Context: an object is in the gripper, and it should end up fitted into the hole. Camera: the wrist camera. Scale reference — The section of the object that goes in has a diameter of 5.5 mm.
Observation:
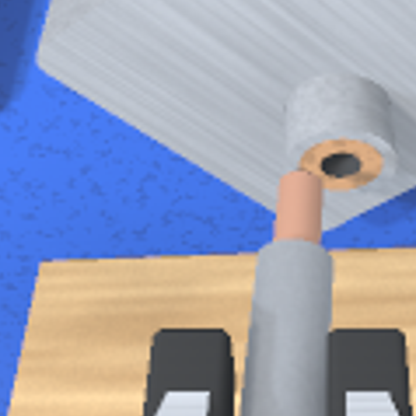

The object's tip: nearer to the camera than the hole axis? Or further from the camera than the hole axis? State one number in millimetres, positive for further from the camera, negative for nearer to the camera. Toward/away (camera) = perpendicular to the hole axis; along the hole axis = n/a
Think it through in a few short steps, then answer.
Tip at [301, 179], hole at [341, 165]
Gap along the axis ≈ 9.4 mm
Pushed straight in, it lands at [300, 117]
Its miss has a component of 49.1 px nearer to the camera
Scale that way ≈ 4.58 px/mm
Offset = 49.1 / 4.58 = 10.7 mm
So: -10.7
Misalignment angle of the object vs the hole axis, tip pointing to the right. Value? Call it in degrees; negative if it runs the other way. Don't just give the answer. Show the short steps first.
Tip at [301, 179]
20 mm back along its center line: [289, 338]
If it were straight, that would be at [305, 339]
The difference has a component of 16.3 px to the left
At about 9.38 px/mm, that's 16.3 / 9.38 = 1.7 mm
Its tail end leans asin(1.7 / 20) = 5° that way, so its tip points to the right
So: 5
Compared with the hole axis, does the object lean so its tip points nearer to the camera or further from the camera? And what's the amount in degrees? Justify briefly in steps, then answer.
If it were straight, the object would be seen about 55° from end-on
It's seen about 55° from end-on
Its tail end leans 55 - 55 = 0°
So: 0°
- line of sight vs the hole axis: 55°
